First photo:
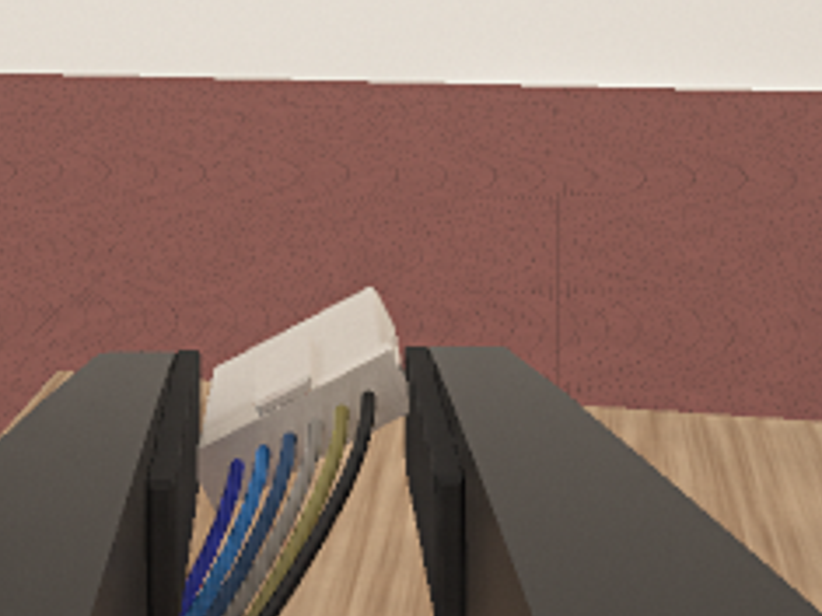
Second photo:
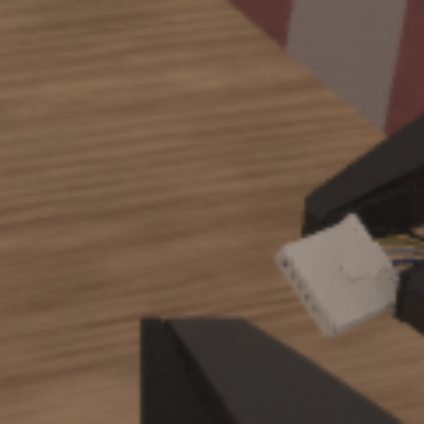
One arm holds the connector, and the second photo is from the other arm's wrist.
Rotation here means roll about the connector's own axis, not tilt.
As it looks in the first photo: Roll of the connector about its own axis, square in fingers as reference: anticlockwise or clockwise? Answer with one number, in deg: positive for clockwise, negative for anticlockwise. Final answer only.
-27.0
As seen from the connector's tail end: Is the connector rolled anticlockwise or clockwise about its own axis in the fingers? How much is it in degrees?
27.0 degrees anticlockwise
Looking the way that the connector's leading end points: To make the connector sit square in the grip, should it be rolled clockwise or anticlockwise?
Clockwise
